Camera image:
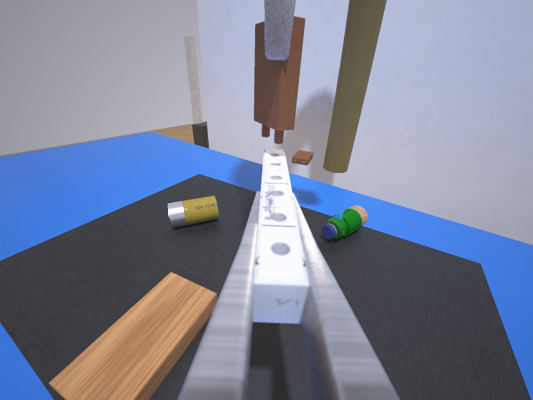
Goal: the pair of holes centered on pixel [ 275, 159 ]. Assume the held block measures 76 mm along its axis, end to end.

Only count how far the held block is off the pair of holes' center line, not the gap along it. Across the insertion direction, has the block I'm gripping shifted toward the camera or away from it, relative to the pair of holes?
It has shifted away from the camera.
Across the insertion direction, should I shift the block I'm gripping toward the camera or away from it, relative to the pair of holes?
I should shift it toward the camera.
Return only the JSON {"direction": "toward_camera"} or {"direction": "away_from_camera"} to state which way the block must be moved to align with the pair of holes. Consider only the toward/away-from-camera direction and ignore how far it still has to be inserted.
{"direction": "toward_camera"}
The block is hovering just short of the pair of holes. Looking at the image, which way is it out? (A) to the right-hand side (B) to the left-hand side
B
